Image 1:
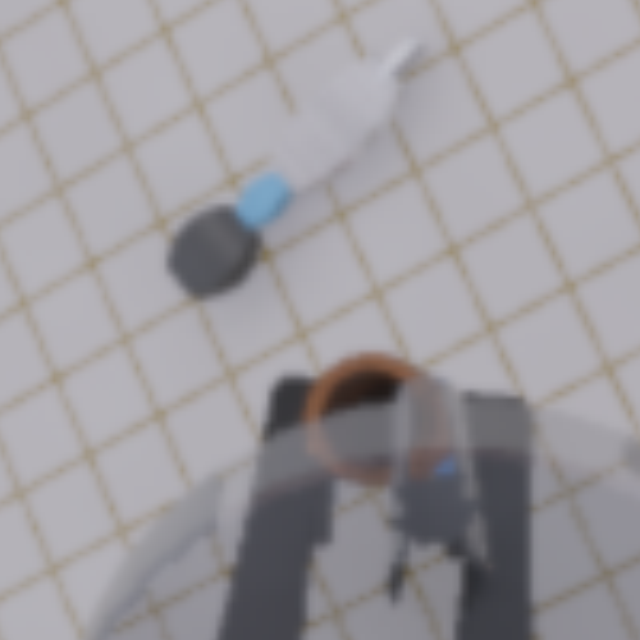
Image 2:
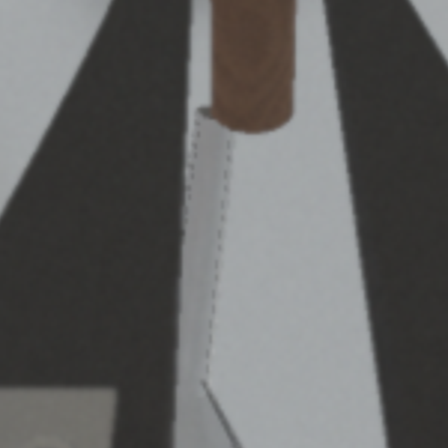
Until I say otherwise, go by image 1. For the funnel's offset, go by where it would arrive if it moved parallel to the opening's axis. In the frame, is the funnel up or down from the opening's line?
It's up from the line in the frame.
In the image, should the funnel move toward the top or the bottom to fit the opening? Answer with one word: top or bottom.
bottom
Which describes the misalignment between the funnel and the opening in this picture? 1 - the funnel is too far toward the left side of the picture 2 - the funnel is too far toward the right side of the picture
2
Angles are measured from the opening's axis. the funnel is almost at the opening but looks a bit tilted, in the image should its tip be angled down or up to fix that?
its tip should be angled down.
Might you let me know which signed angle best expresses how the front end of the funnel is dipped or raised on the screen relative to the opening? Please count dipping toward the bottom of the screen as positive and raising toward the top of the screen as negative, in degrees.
-20°
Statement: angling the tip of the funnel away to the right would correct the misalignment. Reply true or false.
true
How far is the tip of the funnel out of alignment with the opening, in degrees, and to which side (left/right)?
5 degrees, left
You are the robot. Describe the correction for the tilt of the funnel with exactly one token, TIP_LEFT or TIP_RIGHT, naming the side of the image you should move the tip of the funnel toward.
TIP_RIGHT
